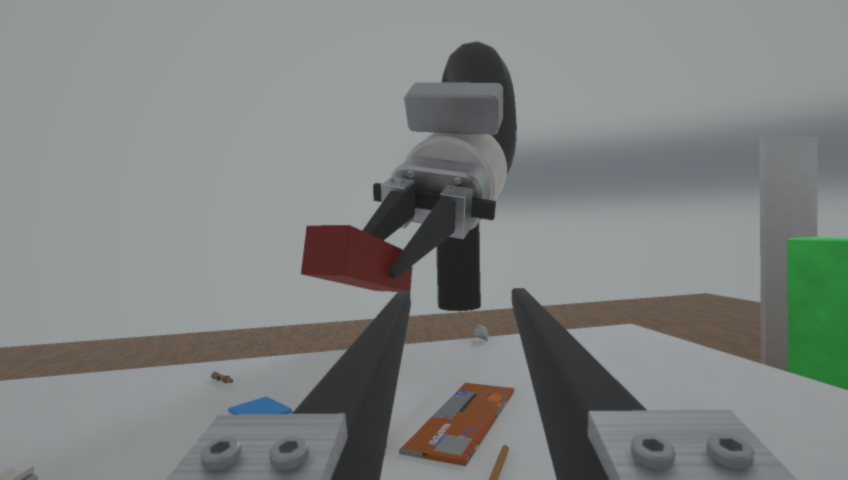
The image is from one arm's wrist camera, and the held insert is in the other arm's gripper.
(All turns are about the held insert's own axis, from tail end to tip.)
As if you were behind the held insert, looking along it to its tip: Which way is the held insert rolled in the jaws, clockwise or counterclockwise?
Clockwise
